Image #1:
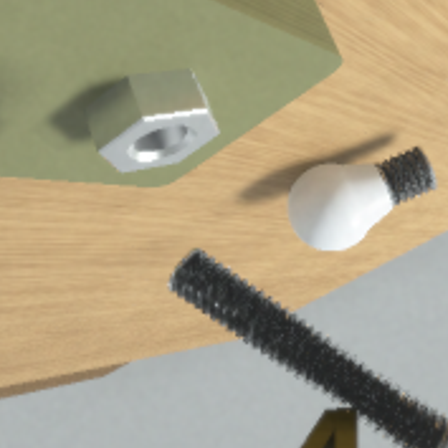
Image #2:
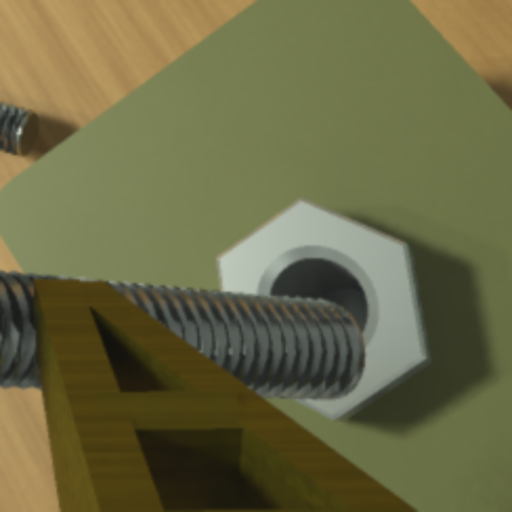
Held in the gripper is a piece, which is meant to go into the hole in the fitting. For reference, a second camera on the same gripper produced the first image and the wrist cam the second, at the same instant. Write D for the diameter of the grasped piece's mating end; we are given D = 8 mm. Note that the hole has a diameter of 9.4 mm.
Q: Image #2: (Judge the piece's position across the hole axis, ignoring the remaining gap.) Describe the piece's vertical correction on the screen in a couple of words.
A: Move it up
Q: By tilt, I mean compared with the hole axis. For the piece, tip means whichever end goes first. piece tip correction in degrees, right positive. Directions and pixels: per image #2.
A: -33.1
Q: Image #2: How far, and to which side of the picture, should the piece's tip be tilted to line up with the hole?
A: 33.1° to the left
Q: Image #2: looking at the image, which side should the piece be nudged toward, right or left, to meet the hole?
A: left
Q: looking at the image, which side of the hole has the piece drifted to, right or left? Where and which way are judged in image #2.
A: right
